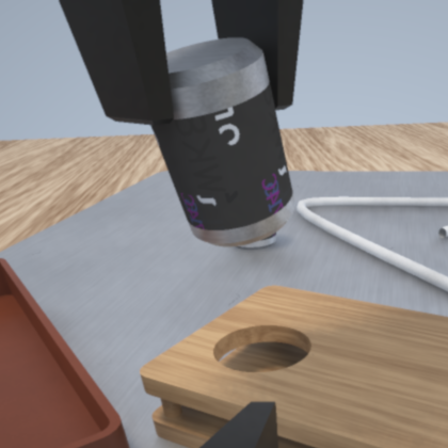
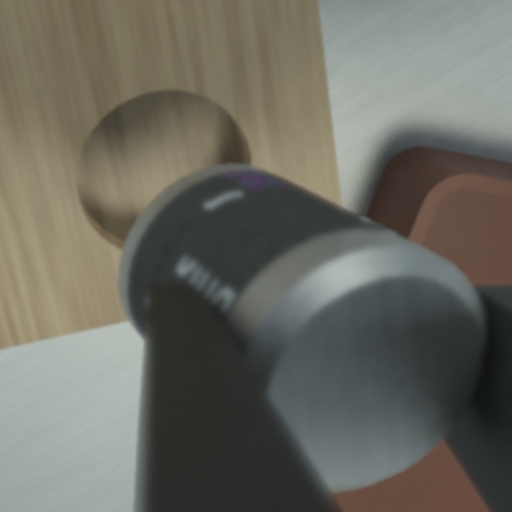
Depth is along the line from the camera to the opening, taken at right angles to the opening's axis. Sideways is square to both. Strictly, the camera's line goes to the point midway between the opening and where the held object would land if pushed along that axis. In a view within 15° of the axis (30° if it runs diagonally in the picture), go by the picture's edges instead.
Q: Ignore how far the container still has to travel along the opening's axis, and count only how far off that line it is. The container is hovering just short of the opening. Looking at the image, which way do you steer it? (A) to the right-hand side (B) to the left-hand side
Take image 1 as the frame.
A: A

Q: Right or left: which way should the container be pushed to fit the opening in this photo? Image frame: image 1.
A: It should be pushed to the right.

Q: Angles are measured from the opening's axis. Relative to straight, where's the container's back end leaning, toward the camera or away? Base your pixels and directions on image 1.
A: It's leaning toward the camera.

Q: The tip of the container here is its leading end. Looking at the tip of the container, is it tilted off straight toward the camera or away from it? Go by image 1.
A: Away

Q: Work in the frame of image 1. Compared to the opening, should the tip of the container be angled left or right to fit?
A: Left.

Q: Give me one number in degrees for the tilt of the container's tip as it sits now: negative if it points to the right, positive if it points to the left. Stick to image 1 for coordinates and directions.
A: -10°

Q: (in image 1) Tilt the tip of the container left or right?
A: Left
